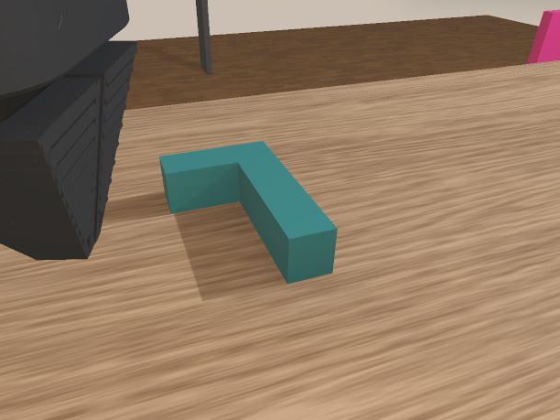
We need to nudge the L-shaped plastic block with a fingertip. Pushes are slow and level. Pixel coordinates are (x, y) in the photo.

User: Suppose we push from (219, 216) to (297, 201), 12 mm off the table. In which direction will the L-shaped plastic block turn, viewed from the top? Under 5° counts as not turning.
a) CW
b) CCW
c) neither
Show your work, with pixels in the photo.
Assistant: In the photo, it goes mostly right.
The center of mass is at (250, 195).
The push's line passes below the center of mass.
Pushing right, below the center of mass, turns it counterclockwise.
Answer: b
